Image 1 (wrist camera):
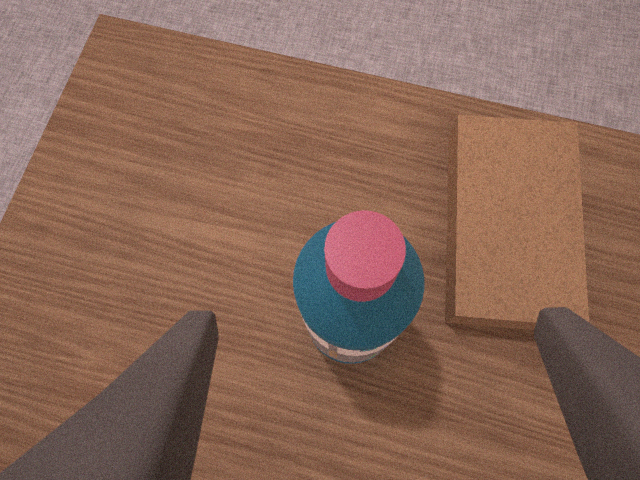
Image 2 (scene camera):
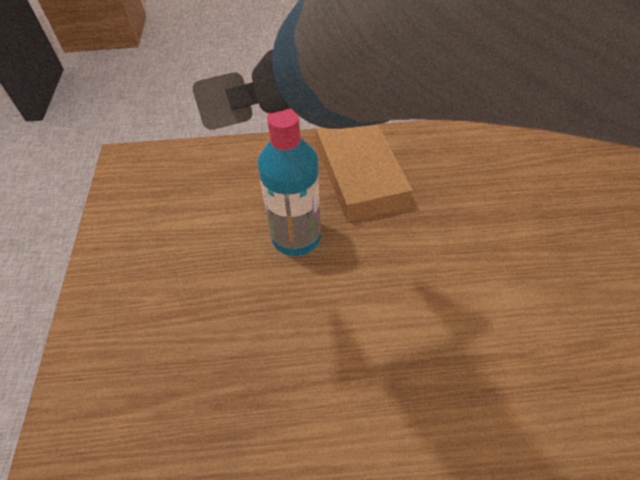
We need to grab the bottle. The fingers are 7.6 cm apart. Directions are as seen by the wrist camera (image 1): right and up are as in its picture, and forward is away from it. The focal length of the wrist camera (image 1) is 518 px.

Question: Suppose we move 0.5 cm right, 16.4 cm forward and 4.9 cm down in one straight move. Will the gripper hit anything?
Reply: No
